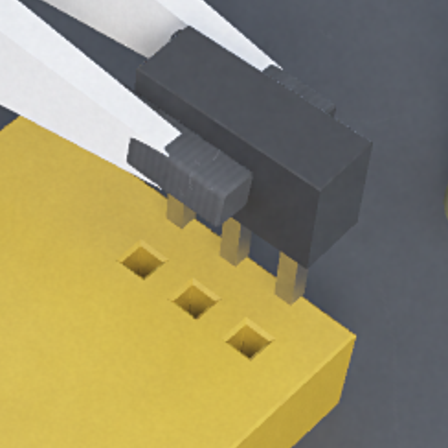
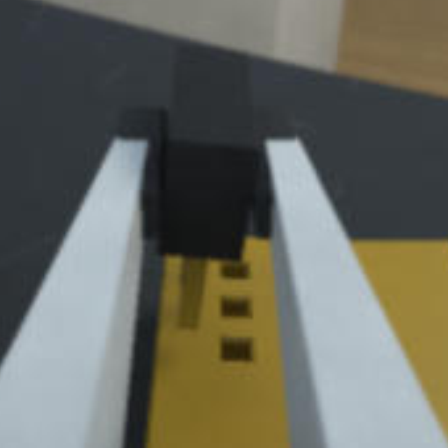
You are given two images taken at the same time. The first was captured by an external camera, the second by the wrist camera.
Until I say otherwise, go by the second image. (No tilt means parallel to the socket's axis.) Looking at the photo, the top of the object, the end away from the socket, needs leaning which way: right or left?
left

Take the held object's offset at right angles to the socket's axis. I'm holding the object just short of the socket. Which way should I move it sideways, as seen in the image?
Right.

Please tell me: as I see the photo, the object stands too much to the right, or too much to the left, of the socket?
Too much to the left
